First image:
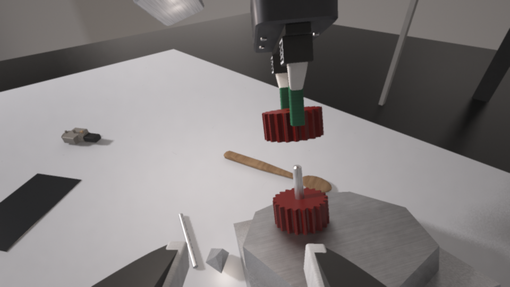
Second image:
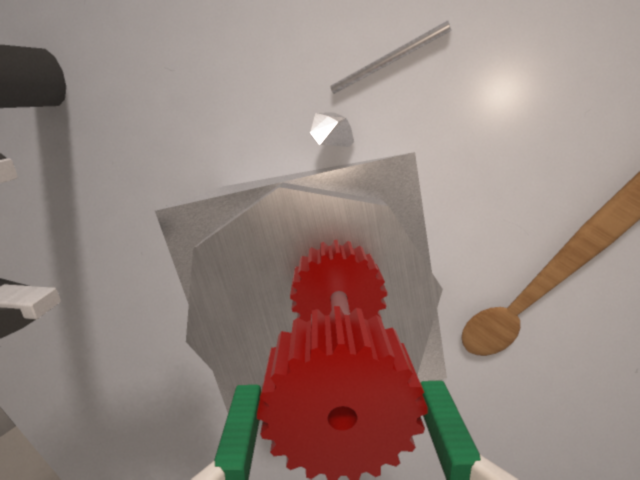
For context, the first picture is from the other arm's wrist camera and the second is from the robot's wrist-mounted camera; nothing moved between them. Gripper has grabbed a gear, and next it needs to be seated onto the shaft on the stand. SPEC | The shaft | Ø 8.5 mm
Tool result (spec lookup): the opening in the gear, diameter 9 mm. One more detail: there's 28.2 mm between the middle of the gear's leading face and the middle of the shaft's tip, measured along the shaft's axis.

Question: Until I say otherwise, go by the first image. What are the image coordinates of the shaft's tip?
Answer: (296, 165)
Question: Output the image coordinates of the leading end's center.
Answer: (293, 136)
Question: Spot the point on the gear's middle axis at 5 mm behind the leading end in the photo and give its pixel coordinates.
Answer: (293, 130)
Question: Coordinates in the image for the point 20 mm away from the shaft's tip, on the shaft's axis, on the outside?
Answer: (294, 144)
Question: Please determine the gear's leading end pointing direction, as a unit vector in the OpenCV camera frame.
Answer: [0.12, 0.97, 0.19]
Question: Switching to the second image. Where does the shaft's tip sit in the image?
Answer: (343, 330)
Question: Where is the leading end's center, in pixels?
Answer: (337, 370)
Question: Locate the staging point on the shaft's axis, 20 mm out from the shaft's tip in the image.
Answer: (347, 358)
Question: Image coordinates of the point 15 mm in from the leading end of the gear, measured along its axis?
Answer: (340, 399)
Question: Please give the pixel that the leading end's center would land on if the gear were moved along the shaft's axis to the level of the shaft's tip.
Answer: (334, 329)
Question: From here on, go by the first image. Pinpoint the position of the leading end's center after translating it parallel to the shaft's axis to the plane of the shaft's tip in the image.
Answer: (296, 166)
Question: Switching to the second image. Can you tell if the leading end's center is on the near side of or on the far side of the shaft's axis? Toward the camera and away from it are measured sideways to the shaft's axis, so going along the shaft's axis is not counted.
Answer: near side
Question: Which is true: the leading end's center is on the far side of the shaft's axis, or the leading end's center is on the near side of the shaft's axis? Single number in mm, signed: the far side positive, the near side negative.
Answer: -1.2
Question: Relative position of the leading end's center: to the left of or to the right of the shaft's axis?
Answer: left
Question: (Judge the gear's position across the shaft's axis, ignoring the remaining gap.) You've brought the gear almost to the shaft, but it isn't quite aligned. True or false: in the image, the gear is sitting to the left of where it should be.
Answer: True
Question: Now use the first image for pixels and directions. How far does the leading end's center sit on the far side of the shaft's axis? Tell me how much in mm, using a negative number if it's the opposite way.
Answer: -4.1
